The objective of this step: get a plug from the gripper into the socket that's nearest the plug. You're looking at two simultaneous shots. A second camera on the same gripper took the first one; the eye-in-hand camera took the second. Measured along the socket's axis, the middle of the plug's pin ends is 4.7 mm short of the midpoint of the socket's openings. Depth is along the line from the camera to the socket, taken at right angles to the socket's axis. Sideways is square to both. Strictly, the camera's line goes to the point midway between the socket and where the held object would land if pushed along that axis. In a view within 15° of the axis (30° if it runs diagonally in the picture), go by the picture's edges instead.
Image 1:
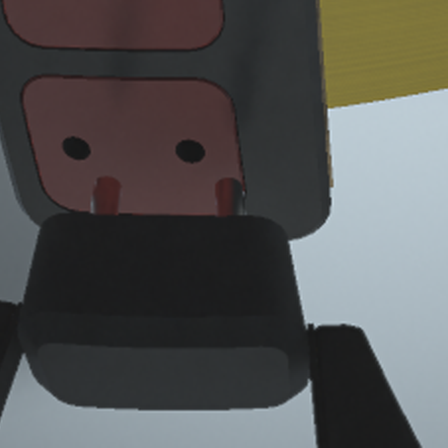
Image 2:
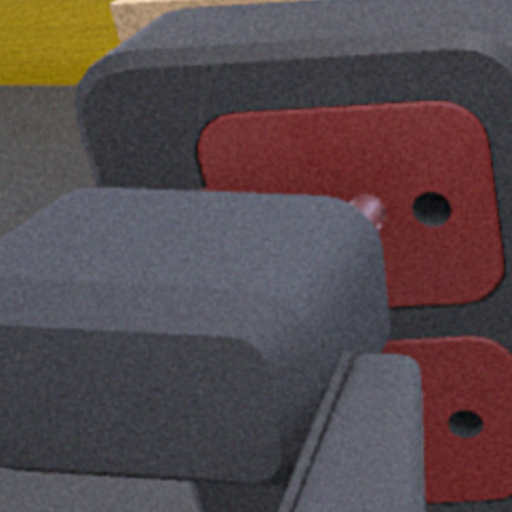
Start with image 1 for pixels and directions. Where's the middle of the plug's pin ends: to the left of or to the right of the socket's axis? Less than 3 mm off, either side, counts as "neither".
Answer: Right
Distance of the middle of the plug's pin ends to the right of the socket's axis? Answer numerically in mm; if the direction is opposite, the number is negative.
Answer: 7
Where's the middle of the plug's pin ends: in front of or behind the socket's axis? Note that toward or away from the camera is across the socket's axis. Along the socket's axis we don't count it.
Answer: Behind
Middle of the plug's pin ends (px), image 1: [168, 186]
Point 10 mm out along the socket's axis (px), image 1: [121, 185]
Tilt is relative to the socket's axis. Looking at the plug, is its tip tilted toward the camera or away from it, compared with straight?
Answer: toward
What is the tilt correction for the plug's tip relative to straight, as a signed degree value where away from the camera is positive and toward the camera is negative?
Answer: +1.7°
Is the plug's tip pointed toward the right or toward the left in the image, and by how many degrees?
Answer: Toward the left, 5.9°
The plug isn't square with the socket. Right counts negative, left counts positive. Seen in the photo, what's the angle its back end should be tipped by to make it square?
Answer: 5.9°
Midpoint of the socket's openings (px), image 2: [354, 213]
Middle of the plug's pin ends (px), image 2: [289, 206]
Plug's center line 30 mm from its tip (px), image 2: [163, 340]
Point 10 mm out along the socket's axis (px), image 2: [334, 254]
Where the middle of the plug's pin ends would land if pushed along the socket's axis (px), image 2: [300, 188]
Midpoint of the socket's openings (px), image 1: [132, 150]
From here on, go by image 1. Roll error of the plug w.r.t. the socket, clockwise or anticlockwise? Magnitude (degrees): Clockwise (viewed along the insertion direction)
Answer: Clockwise, 3.7°
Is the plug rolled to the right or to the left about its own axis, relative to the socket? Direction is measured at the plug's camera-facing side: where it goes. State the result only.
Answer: Right
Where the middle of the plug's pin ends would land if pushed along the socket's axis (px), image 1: [171, 169]
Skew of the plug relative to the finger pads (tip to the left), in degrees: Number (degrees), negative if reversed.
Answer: 5.1
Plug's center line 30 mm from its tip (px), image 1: [165, 324]
